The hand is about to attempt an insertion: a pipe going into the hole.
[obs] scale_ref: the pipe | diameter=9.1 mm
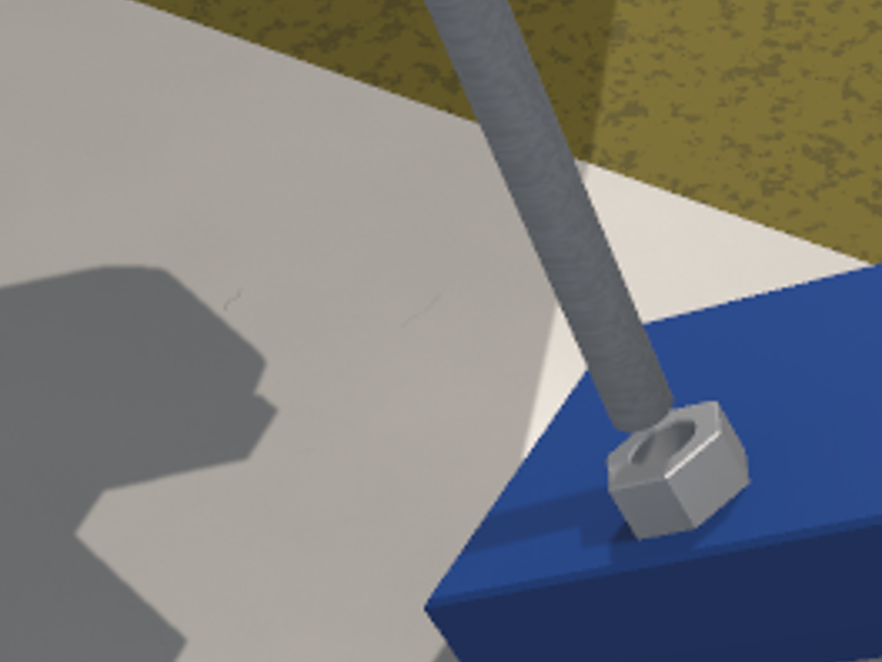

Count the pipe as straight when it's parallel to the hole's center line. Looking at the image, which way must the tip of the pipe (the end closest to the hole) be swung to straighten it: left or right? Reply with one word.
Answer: right

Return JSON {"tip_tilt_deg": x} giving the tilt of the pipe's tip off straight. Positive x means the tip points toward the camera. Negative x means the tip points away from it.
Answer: {"tip_tilt_deg": -15}

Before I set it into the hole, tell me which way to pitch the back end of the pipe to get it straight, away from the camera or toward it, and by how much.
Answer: Away from the camera by 15°

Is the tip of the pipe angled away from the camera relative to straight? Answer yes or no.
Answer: yes
